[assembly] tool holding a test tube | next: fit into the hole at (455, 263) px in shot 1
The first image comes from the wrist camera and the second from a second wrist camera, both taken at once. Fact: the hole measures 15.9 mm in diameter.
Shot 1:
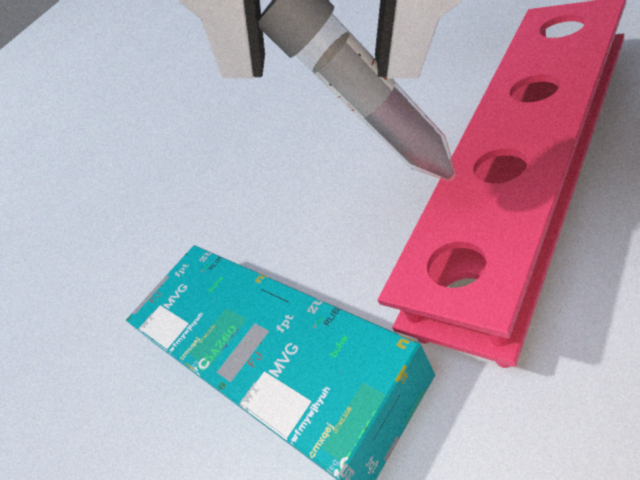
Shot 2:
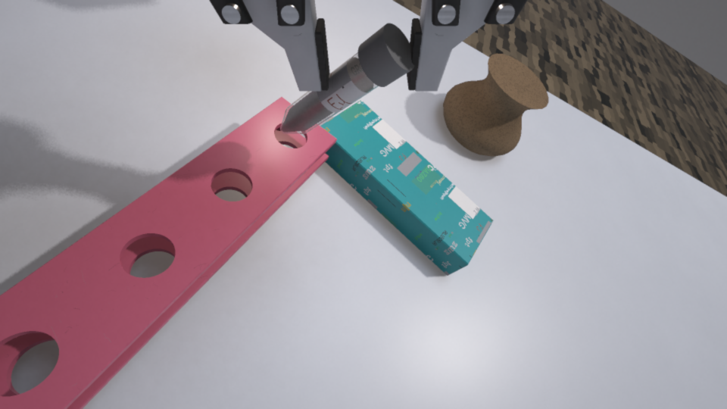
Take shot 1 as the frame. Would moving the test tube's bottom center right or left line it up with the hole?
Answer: left
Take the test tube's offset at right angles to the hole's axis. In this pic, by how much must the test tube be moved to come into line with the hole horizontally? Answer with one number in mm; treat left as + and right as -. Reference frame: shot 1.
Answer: +5.1 mm
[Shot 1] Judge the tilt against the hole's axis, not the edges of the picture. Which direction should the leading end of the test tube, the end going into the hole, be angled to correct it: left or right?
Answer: left
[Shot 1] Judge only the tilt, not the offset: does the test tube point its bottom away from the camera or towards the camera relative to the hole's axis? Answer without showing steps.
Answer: towards
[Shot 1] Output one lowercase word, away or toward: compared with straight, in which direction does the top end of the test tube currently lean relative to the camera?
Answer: away
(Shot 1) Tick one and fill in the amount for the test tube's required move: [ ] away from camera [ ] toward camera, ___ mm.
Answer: Toward camera, 14.2 mm
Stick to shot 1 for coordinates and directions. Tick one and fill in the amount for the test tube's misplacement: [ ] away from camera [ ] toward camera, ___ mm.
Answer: Away from camera, 14.2 mm
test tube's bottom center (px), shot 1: (451, 177)
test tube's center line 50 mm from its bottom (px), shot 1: (316, 37)
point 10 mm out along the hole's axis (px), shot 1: (448, 240)
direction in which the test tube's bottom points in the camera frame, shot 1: [0.71, 0.56, 0.41]
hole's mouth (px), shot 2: (291, 135)
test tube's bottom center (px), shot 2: (283, 130)
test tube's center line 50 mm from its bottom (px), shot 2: (370, 67)
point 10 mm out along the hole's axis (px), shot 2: (295, 121)
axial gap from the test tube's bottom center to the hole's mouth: 18.1 mm
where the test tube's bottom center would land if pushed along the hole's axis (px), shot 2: (276, 155)
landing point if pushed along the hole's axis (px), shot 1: (463, 222)
